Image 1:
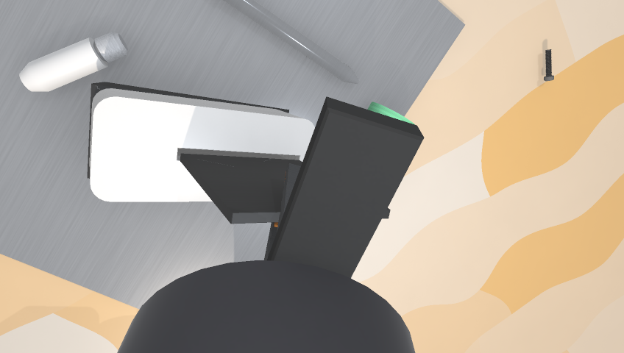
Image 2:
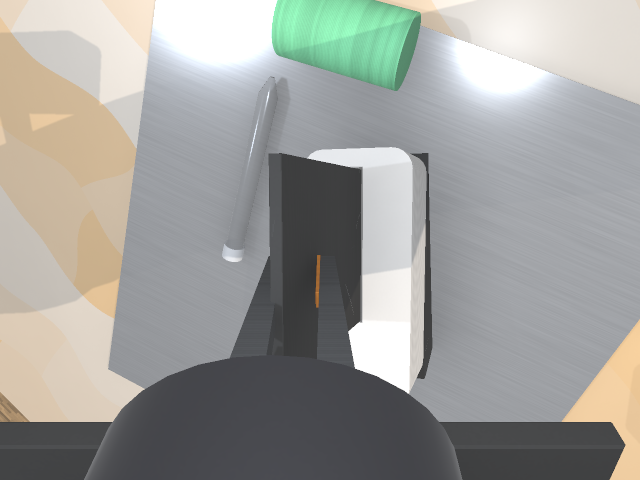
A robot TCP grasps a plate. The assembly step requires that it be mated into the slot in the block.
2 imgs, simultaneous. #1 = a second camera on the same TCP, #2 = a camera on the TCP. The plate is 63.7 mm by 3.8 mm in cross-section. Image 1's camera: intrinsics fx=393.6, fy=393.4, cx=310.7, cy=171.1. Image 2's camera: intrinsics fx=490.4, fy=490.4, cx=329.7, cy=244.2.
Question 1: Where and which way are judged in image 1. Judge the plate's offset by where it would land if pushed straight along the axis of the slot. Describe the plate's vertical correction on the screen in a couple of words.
Move it up
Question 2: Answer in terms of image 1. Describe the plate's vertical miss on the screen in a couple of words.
Too far down
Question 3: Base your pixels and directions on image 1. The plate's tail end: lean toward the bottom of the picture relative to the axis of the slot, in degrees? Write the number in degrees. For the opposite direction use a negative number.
0
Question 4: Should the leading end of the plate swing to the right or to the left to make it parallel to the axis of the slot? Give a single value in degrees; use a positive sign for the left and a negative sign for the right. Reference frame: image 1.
0
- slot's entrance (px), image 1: (243, 157)
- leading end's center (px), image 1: (244, 160)
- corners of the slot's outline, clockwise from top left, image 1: (178, 148), (300, 155), (298, 166), (176, 160)
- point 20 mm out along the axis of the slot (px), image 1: (257, 167)
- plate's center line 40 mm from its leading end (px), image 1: (275, 183)
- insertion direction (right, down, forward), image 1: [-0.48, -0.27, 0.84]
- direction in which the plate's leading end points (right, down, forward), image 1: [-0.48, -0.27, 0.84]
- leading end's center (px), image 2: (356, 246)
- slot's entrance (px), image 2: (355, 245)
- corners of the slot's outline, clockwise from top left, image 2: (348, 167), (362, 167), (361, 322), (348, 321)
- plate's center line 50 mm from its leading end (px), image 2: (314, 260)
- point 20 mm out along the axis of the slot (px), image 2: (340, 250)
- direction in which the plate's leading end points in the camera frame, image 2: [0.33, -0.09, 0.94]
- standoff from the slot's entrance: 0.1 cm
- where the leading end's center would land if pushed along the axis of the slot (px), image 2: (357, 245)
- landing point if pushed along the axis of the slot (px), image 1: (243, 159)
